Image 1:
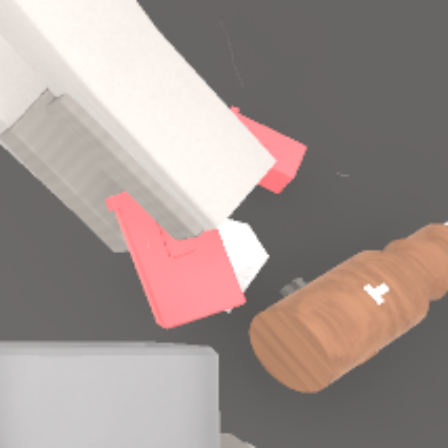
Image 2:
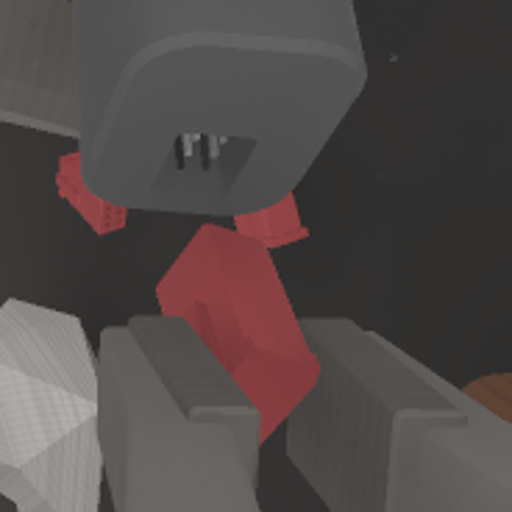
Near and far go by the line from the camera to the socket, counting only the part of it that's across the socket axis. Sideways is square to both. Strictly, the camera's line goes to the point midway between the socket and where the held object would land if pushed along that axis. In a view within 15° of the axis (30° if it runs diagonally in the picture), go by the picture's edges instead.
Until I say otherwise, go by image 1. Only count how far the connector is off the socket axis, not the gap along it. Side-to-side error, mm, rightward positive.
11.5 mm

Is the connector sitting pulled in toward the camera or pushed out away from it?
Pushed out away from the camera, 10.6 mm.

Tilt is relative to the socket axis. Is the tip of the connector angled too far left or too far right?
Too far right

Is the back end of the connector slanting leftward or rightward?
It slants leftward.

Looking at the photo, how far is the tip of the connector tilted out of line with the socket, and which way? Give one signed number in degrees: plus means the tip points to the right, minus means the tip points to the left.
19°
